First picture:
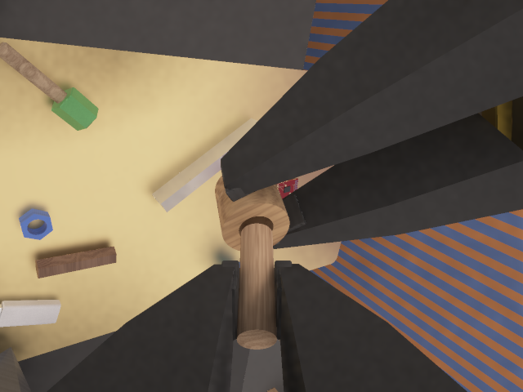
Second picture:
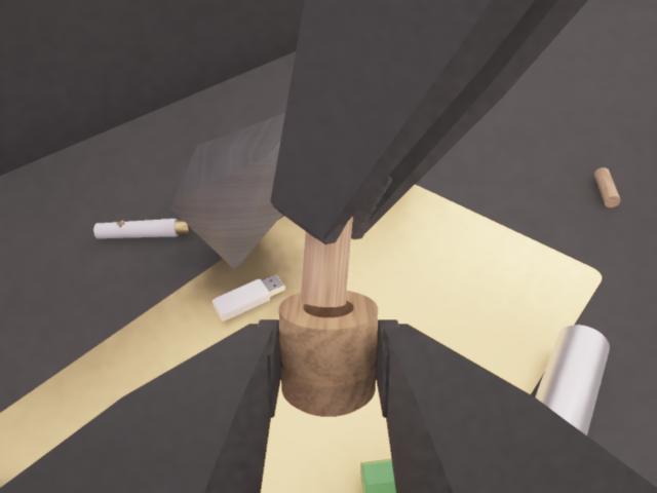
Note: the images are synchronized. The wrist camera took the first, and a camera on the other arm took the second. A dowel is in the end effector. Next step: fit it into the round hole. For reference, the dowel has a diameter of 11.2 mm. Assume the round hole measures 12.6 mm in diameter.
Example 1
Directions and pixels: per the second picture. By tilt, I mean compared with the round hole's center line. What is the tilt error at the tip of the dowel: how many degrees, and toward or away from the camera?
10° toward the camera
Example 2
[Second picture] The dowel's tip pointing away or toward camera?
toward
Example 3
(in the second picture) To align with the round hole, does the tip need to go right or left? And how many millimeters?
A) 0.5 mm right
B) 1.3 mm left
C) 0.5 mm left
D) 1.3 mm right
D
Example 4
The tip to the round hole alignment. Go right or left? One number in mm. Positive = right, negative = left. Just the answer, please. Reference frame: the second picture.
1.3
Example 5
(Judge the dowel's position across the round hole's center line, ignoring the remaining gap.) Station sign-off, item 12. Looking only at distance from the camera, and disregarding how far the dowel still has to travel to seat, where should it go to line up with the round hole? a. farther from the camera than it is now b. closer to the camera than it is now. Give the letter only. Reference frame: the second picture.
b
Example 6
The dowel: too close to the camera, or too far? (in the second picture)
Too far
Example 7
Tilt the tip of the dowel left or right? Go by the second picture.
Right
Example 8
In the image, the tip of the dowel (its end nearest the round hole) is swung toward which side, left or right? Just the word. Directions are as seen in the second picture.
left
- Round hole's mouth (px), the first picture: (256, 229)
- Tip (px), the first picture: (256, 234)
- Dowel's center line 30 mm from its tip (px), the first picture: (256, 308)
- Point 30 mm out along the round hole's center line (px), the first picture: (275, 300)
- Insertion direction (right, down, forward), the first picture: [-0.20, -0.65, 0.73]
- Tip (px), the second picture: (323, 301)
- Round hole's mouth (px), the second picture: (328, 307)
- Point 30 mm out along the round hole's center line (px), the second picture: (328, 186)
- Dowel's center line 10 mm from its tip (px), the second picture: (326, 261)
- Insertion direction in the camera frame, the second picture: [0.00, 0.96, 0.29]
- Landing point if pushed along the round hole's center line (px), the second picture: (323, 306)
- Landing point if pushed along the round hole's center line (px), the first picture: (256, 231)
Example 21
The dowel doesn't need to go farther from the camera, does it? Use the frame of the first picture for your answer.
No, it doesn't.
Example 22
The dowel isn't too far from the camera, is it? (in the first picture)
Yes, it is.
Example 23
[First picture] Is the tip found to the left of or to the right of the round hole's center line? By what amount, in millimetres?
Left, 0.3 mm
